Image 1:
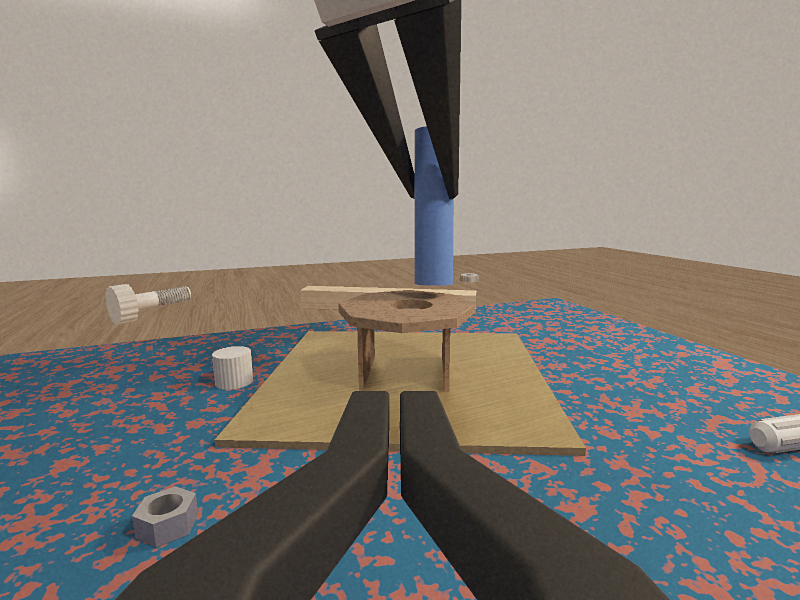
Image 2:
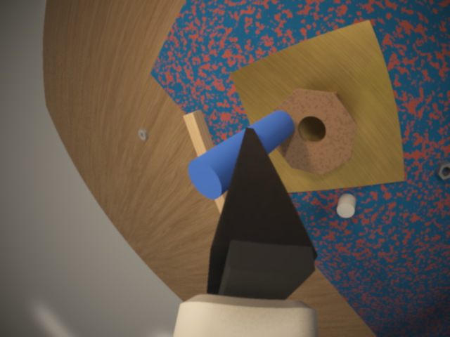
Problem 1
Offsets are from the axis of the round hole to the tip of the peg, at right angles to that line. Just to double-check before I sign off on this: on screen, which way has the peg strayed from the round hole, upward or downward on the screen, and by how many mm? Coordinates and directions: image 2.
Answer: Upward, 2.0 mm
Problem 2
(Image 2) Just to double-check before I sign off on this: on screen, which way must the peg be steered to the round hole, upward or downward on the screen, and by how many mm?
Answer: Downward, 2.0 mm
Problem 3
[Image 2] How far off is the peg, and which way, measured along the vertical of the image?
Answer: 2.0 mm toward the top
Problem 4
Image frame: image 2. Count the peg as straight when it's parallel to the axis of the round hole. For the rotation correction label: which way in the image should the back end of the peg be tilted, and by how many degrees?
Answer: Right, 5°
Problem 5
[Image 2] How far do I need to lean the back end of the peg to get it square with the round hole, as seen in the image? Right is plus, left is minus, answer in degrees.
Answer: 5°
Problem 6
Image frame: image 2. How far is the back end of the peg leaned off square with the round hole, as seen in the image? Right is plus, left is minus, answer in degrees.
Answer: -5°
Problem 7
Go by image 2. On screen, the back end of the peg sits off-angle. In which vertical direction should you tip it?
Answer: Up
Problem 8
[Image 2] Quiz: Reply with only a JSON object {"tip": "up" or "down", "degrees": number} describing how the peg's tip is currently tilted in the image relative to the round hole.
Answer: {"tip": "up", "degrees": 3}
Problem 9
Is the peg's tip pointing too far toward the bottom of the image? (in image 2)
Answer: No
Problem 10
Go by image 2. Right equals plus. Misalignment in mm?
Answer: -29.1 mm
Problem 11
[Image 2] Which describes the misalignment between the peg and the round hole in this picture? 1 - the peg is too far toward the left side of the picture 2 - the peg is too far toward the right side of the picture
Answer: 1
